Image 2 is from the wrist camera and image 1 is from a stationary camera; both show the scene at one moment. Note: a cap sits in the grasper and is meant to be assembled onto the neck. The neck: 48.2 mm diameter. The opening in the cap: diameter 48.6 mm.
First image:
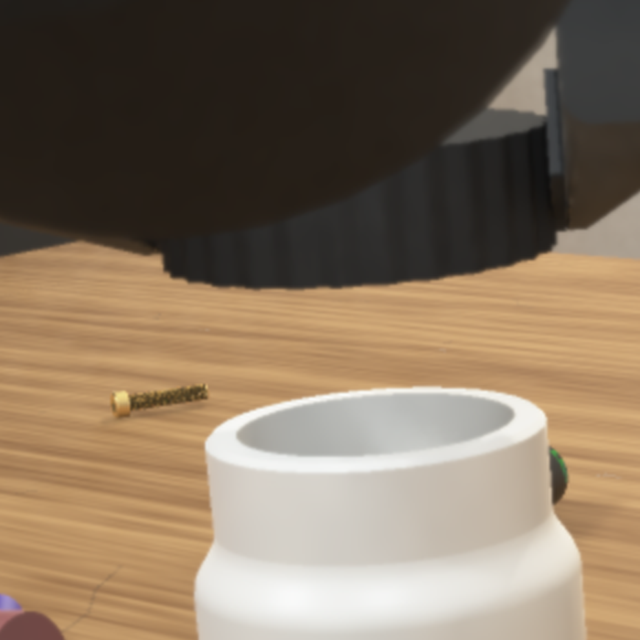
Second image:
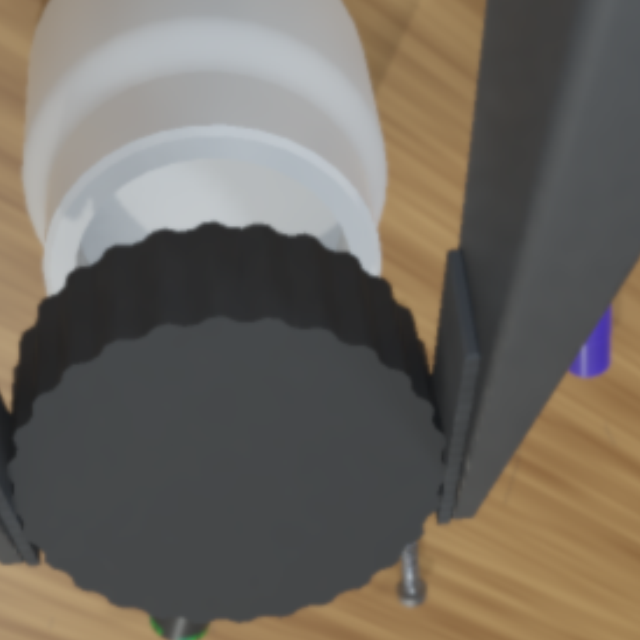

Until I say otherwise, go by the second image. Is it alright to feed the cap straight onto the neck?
Yes. It's lined up and straight, so slide it straight on.
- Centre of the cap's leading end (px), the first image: x=362, y=254
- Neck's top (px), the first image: x=376, y=423
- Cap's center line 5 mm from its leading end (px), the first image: x=359, y=218
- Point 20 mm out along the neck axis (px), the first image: x=364, y=284
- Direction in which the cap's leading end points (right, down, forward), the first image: [0.05, 0.97, 0.26]
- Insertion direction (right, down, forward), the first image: [0.05, 0.97, 0.26]
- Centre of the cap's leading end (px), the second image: x=224, y=394
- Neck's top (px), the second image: x=215, y=279
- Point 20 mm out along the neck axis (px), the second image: x=222, y=373
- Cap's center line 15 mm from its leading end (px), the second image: x=230, y=475
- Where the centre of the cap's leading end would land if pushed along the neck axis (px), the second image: x=215, y=279
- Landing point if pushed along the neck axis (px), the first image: x=376, y=423
